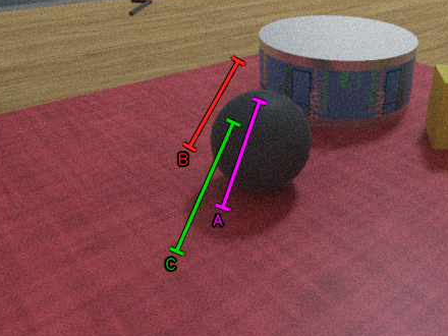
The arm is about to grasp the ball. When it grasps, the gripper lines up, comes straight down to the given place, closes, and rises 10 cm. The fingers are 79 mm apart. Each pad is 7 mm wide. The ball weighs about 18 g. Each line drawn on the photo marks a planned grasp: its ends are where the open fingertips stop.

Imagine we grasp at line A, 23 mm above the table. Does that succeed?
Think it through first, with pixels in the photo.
Open fingertips: (222, 207) and (259, 101)
Way in: clear.
The fingers overlap it by 16 mm from their tips.
Width at the pads: 36 mm
Once gripped, the pads press on it about 15° from head-on.
Weight: about 18 g
Center of mass: (261, 140), 5 mm horizontally from the middle of where it's gripped
The pads can hold that.
Answer: Yes.
